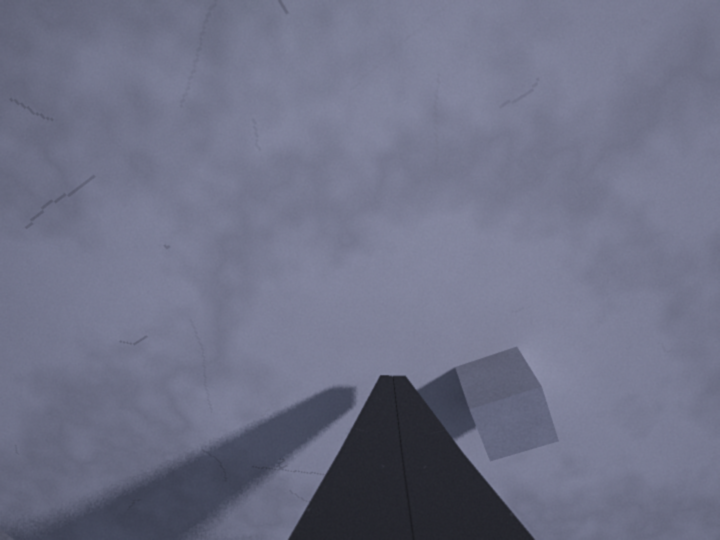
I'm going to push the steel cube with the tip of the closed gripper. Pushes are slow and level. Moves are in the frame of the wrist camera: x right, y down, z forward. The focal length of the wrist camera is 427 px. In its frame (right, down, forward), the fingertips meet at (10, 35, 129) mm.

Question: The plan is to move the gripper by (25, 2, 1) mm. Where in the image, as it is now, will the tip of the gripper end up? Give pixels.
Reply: (473, 391)

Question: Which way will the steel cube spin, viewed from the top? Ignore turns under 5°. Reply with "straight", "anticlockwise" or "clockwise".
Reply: clockwise
